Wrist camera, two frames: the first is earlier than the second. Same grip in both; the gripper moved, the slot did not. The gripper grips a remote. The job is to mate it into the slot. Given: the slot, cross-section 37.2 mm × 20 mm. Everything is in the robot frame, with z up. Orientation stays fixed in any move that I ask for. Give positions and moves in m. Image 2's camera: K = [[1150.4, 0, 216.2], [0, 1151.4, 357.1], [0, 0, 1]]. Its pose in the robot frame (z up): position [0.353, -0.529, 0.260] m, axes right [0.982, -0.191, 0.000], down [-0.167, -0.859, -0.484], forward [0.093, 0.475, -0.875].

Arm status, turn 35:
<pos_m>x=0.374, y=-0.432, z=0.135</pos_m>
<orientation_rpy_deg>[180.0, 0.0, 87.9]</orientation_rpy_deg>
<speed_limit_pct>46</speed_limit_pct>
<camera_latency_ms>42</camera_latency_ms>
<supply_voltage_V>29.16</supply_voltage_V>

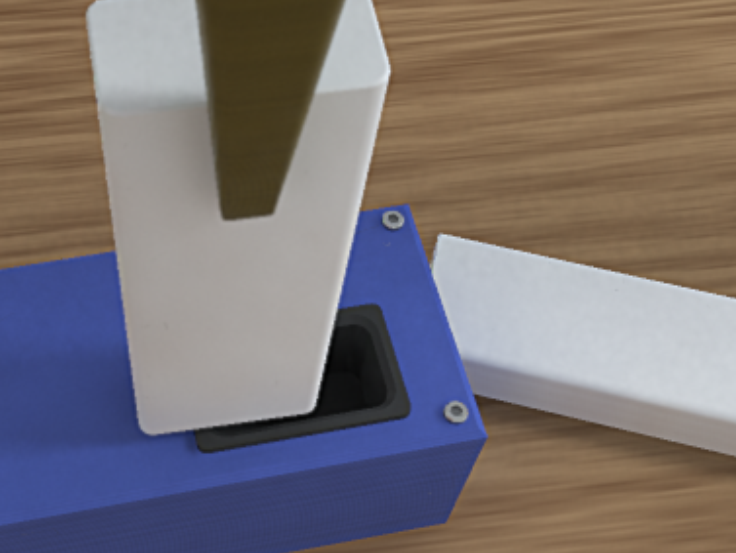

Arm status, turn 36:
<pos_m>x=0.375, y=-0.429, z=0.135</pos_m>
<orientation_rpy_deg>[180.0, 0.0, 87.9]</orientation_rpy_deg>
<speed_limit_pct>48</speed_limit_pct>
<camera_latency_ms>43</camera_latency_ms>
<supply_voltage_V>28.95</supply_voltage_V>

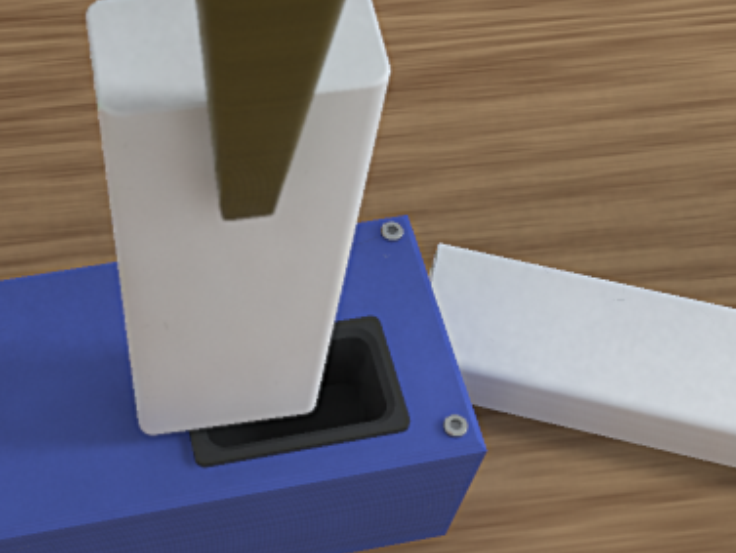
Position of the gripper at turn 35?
x=0.374, y=-0.432, z=0.135
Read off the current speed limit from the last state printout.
48%
